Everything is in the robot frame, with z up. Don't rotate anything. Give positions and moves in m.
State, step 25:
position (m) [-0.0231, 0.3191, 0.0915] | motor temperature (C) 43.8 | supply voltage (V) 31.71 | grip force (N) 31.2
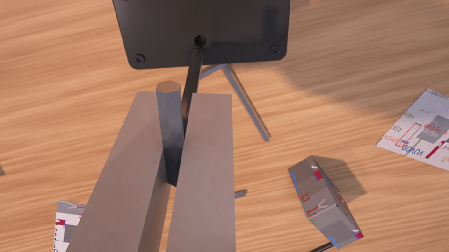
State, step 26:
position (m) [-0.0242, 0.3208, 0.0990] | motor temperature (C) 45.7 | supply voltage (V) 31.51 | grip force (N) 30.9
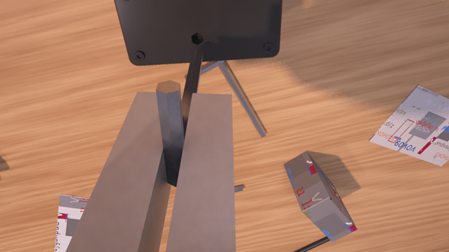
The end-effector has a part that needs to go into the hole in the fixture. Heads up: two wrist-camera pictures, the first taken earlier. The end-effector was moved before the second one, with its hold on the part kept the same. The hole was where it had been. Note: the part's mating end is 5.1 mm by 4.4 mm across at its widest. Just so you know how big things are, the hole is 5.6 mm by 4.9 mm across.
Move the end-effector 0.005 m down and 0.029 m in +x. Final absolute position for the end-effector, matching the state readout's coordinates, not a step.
[0.0048, 0.3208, 0.0940]
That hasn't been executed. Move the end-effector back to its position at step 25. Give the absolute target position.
[-0.0231, 0.3191, 0.0915]
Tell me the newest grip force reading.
30.9 N
